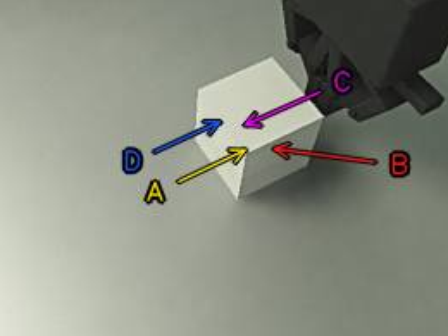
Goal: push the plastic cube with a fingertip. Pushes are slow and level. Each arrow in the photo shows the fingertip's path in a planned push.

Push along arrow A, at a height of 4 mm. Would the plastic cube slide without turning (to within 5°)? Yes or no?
Yes
